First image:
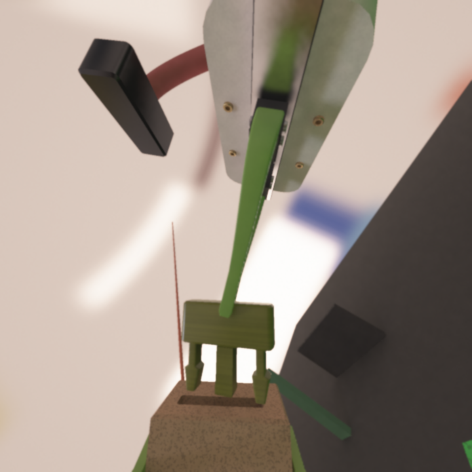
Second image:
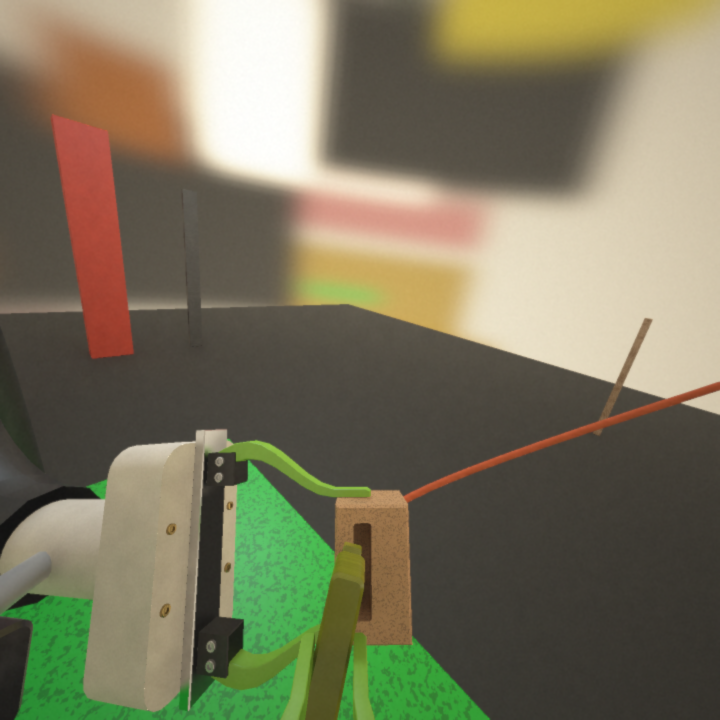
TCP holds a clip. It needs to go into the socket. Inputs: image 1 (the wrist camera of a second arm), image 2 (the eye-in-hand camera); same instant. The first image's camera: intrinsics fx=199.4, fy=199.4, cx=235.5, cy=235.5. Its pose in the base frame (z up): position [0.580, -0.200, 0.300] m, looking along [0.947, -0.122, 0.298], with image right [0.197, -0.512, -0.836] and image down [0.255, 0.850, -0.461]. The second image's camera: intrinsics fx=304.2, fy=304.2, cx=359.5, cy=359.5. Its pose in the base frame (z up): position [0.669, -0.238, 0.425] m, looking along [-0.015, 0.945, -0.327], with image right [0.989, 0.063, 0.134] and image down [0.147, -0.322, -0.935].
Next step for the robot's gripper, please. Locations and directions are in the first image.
Tilt the clip's back end 3 degrees away from the camera, pivoting on its leading end. Roll it 13 degrees counterclockwise, as seen from its back end. Shift the clip 0.0023 m left and 0.0080 m away from the camera. Then push it straight in.
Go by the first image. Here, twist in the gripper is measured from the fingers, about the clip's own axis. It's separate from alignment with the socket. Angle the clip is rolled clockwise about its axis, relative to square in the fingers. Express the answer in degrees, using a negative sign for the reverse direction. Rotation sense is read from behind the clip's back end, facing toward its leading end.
13
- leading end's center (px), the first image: x=226, y=392
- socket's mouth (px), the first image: x=220, y=401
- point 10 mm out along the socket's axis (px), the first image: x=221, y=375
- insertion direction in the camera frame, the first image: [-0.01, 0.97, -0.26]
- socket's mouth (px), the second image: x=362, y=570
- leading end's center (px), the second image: x=343, y=587
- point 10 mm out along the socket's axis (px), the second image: x=363, y=583
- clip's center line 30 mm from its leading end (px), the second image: x=334, y=640
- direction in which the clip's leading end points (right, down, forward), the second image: [0.04, 0.20, 0.98]
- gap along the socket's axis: 0.0068 m
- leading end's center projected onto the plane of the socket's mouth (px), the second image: x=344, y=579
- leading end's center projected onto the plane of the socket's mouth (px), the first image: x=225, y=411
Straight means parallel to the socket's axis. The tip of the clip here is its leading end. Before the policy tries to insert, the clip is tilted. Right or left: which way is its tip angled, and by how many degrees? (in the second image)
Right, 3 degrees
